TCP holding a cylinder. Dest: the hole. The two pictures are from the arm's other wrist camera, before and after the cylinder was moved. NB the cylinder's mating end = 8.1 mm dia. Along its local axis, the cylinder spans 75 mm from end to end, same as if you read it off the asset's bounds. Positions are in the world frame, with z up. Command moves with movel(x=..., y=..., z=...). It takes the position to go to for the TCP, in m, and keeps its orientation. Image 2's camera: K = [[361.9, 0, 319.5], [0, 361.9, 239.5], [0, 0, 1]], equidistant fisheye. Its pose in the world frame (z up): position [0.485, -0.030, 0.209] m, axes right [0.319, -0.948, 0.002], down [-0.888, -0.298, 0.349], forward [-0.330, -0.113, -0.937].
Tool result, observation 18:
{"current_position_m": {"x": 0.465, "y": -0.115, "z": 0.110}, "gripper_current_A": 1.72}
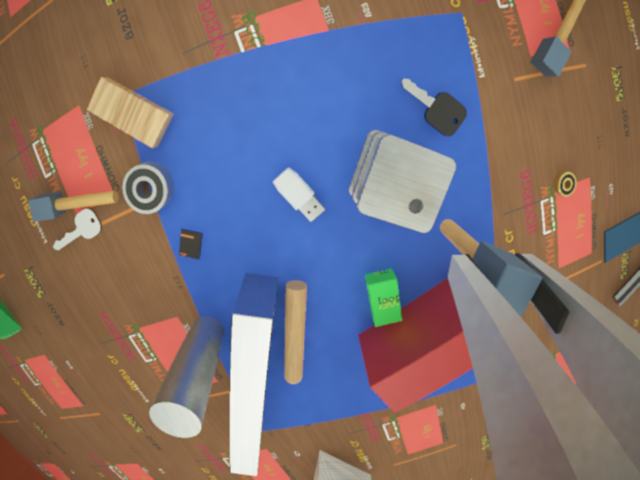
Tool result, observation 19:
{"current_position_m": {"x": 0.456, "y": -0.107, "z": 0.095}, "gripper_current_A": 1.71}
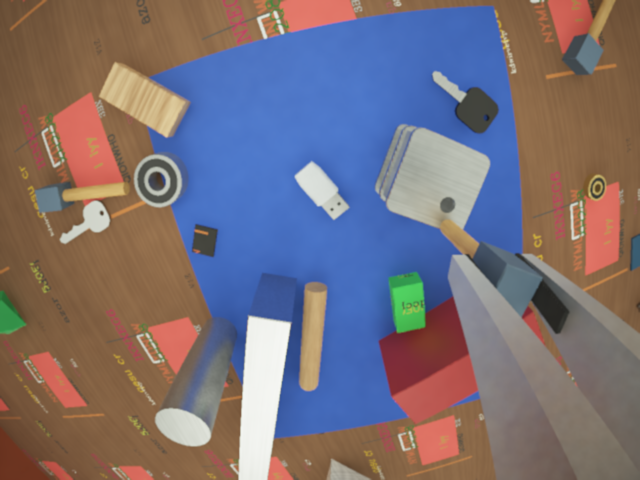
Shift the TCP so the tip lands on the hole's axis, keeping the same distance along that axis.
movel(x=0.466, y=-0.103, z=0.095)
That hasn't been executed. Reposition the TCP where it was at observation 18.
movel(x=0.465, y=-0.115, z=0.110)
